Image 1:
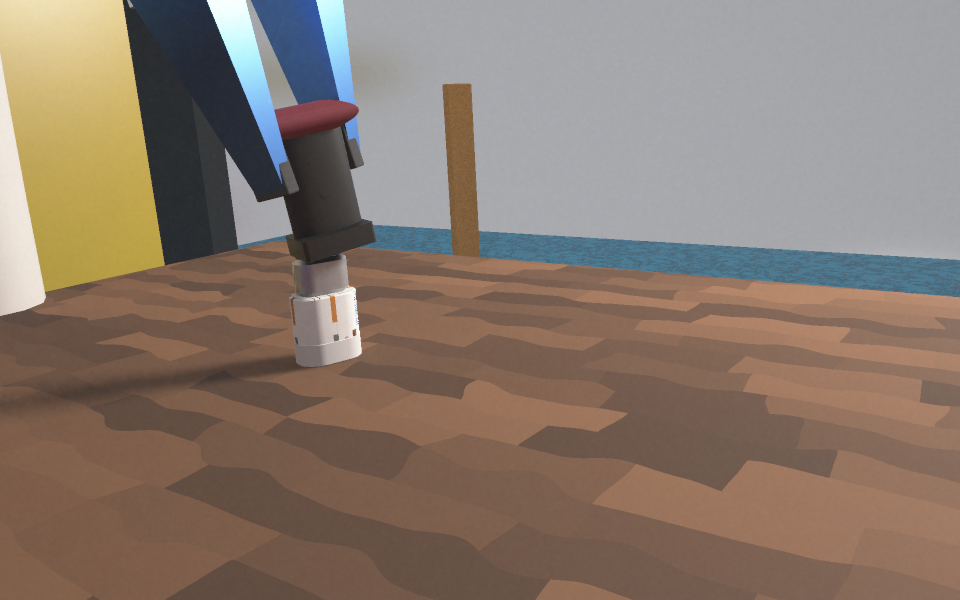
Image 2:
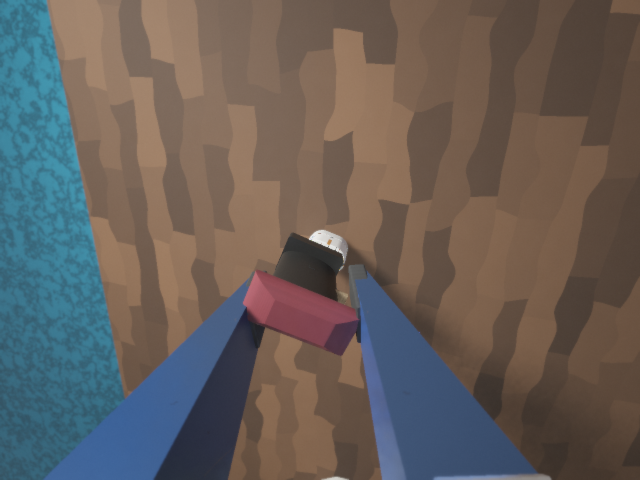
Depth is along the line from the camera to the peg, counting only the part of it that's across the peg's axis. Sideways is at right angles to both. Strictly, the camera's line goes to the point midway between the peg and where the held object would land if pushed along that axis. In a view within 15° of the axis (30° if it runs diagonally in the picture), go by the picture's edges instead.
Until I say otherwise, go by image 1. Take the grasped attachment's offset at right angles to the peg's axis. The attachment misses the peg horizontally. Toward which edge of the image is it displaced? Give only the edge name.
right
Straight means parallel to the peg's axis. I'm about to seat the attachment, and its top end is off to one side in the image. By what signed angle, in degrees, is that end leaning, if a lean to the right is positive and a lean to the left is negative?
-8°
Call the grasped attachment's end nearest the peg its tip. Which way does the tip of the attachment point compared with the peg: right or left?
Right
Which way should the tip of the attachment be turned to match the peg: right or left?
Left
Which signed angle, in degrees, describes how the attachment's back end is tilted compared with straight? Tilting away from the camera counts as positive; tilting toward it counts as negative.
-4°
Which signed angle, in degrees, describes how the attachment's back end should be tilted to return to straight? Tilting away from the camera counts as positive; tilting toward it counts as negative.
+4°
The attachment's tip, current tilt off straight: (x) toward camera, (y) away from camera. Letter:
y
